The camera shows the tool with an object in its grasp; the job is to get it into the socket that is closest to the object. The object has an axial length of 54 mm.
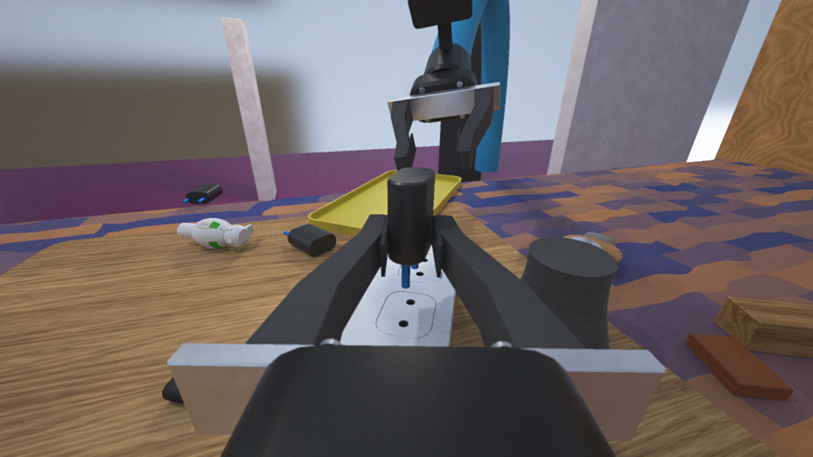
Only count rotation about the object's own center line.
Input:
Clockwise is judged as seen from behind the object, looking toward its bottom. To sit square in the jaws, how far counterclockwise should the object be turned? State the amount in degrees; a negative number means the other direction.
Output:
15
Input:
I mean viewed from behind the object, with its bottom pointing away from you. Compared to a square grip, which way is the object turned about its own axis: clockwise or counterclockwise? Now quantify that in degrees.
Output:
clockwise, 15 degrees
